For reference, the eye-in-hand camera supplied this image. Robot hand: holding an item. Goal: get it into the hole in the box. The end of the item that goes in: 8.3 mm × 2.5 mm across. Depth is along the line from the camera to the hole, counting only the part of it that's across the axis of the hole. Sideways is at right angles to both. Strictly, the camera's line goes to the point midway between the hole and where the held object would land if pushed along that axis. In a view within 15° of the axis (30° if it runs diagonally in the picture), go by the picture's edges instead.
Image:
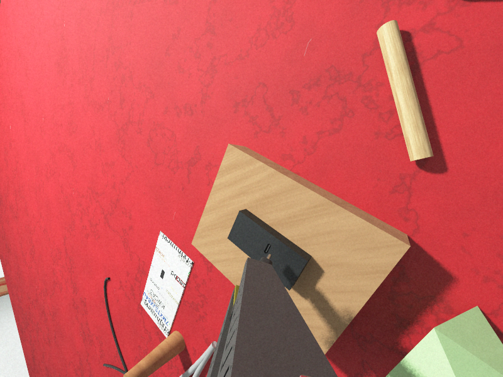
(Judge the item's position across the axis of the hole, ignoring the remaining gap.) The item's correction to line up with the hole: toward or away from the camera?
Away
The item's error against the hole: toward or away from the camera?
Toward
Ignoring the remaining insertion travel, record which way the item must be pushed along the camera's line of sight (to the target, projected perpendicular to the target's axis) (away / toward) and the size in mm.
Away, 2 mm
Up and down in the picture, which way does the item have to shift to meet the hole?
Up
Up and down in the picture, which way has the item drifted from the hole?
Down
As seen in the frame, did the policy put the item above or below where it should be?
Below
